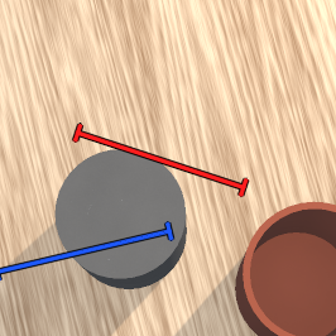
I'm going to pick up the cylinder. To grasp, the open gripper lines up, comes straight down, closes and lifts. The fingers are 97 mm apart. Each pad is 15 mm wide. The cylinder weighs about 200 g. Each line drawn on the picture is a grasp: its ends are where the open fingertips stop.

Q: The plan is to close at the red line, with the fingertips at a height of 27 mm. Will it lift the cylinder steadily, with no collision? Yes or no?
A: No
